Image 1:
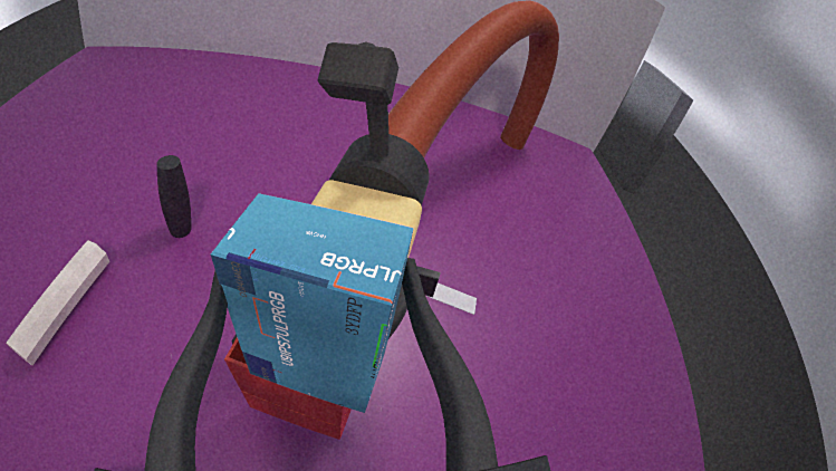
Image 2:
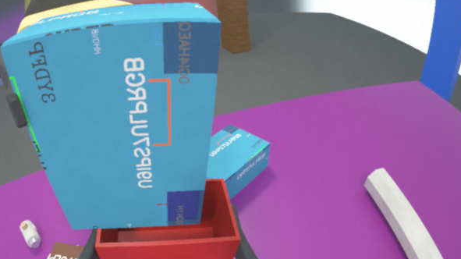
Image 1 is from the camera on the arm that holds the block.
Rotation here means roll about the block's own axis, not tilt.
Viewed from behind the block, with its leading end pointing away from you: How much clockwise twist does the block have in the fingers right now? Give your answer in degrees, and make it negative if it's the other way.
+22

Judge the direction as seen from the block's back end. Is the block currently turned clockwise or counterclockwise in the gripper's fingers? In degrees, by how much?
22° clockwise

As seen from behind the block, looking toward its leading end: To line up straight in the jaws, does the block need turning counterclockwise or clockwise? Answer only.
Counterclockwise
